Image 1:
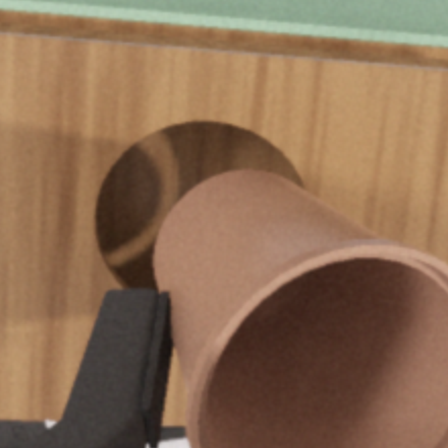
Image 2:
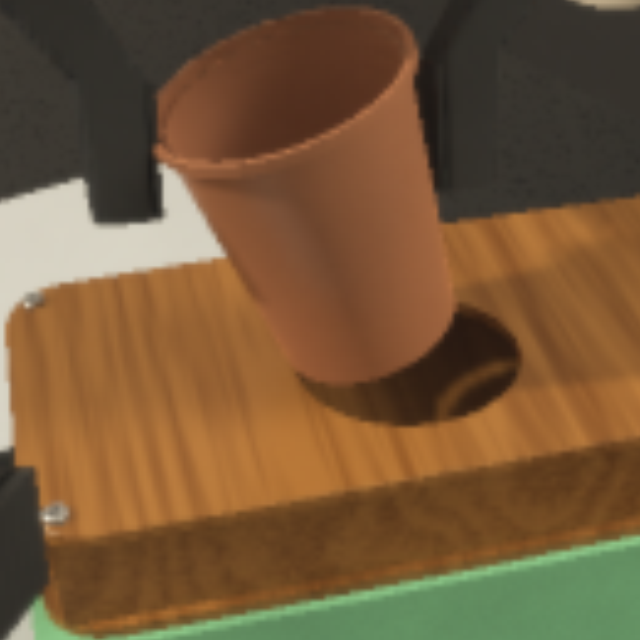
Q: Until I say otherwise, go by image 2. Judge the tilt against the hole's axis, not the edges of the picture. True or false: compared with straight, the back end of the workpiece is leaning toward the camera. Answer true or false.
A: true

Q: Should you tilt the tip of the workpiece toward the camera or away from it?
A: toward

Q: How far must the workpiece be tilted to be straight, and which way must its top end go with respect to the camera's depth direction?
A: 5 degrees, top end away from the camera

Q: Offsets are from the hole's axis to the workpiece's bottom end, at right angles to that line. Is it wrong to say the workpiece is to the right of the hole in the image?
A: Yes

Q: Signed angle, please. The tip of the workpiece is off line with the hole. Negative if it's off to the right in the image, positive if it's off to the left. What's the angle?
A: -15°

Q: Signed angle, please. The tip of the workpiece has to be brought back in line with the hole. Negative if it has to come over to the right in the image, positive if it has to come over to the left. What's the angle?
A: 15°
